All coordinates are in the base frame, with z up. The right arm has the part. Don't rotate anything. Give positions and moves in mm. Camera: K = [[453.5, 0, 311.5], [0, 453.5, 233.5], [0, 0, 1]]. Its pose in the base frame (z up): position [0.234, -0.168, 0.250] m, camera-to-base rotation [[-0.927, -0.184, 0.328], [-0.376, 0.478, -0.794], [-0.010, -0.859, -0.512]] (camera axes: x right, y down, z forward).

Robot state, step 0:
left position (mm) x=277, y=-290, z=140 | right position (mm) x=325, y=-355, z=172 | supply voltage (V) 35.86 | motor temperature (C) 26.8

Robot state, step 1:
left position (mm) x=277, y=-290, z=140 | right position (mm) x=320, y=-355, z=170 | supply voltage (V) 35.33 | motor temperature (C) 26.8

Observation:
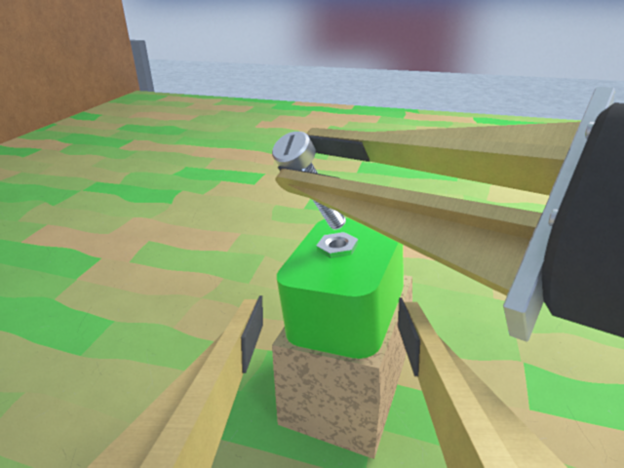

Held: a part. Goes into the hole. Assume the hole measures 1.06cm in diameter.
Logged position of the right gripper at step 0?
x=325, y=-355, z=172

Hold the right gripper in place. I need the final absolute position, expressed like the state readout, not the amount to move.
x=320, y=-355, z=170
